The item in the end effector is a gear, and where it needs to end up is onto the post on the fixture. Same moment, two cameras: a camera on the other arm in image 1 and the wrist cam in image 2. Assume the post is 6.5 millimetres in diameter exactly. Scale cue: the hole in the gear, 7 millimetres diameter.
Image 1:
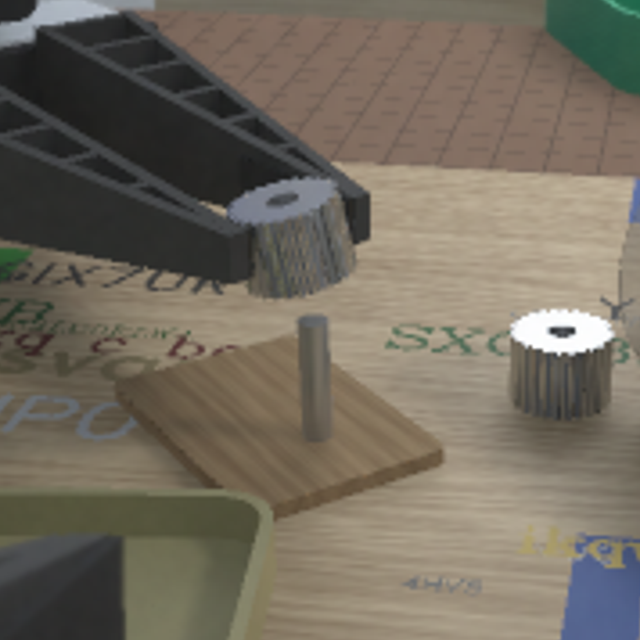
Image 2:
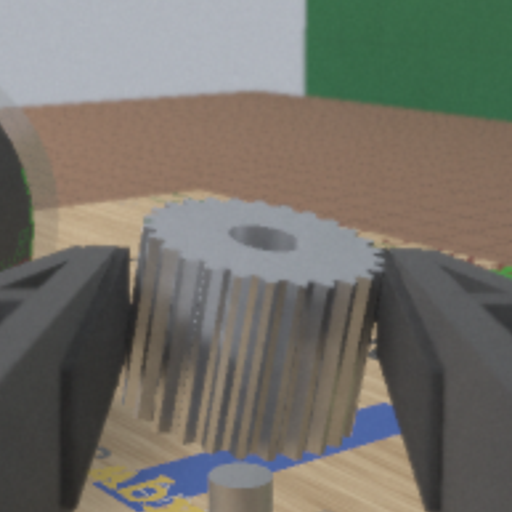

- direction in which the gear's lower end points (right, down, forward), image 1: [0.17, 0.87, 0.45]
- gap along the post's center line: 9.0 mm
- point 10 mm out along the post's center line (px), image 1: (310, 275)
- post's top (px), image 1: (312, 320)
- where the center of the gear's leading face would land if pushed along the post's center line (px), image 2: (235, 489)
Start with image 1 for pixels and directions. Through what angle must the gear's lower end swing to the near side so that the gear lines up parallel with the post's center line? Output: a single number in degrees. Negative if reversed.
0
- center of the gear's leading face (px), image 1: (301, 274)
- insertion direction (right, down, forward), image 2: [-0.01, 1.00, 0.10]
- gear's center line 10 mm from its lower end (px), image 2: (253, 304)
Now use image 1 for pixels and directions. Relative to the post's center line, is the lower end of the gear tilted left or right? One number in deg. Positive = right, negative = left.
11
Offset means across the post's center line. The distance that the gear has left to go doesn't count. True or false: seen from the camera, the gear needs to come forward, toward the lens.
True
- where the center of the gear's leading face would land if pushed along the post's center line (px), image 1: (303, 314)
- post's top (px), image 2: (240, 475)
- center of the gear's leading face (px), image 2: (236, 400)
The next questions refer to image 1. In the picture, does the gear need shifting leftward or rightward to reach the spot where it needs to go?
It needs shifting rightward.
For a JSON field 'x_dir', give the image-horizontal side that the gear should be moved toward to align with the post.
right
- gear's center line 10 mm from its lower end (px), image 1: (290, 230)
